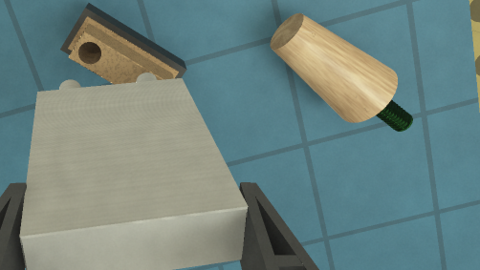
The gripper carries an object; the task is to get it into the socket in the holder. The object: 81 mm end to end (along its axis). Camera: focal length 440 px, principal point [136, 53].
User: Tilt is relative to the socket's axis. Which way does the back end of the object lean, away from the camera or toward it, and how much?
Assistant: Away from the camera, 6.7 degrees.
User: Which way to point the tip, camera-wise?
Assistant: Away from the camera.
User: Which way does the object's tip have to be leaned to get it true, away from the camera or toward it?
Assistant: Away
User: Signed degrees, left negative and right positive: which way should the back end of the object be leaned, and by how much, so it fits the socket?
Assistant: -10.0°
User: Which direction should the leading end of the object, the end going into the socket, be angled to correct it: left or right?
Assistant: right
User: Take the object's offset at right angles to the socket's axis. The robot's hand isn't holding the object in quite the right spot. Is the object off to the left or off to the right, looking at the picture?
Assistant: It's off to the left.
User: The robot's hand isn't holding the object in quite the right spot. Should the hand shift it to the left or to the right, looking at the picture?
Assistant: It should shift it to the right.
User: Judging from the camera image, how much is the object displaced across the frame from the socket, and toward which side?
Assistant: 5 mm toward the left
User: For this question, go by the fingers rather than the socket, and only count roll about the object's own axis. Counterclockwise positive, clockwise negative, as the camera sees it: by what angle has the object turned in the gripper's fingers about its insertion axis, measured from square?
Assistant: 1.9°
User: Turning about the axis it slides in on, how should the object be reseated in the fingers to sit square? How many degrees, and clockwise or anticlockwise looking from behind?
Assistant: 1.9 degrees clockwise
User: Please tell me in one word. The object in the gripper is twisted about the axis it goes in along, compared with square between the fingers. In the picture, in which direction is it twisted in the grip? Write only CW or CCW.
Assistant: CCW
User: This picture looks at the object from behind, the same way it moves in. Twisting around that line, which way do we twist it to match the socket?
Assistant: Clockwise.
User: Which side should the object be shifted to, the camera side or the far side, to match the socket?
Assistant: The camera side, 5 mm.
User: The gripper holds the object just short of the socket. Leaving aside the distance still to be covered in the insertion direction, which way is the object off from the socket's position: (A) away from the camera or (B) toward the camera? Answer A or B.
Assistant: A
